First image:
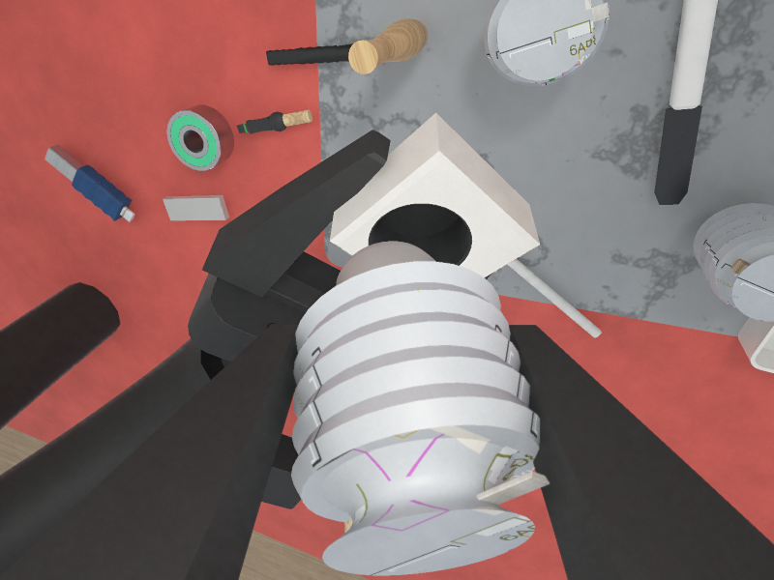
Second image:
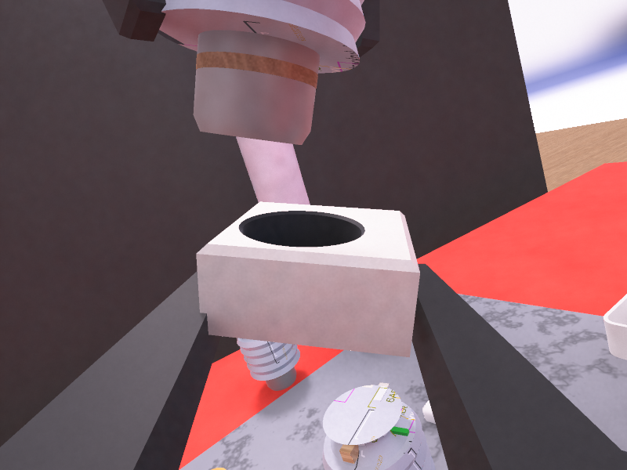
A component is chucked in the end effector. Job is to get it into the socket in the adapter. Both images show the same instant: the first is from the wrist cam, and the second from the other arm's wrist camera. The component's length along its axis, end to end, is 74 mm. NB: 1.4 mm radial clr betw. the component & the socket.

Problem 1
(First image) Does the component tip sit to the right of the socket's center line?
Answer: no
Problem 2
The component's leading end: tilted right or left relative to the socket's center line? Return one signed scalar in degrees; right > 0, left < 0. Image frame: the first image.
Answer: -8
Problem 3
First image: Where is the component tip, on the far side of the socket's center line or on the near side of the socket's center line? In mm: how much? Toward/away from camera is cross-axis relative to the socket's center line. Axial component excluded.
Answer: 10.0 mm to the near side
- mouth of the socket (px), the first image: [419, 244]
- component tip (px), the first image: [387, 275]
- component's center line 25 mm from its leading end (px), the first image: [398, 343]
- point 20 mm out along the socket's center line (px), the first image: [421, 287]
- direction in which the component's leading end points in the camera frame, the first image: [-0.11, -0.74, 0.67]
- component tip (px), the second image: [251, 138]
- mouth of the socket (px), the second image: [302, 226]
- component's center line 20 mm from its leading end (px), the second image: [259, 59]
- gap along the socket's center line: 23.9 mm
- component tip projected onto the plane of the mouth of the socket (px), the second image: [253, 223]
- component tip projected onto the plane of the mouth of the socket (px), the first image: [389, 222]
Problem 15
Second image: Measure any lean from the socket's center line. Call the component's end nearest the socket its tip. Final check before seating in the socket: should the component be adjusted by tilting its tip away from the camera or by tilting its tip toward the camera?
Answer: It should be adjusted by tilting its tip 4° away from the camera.
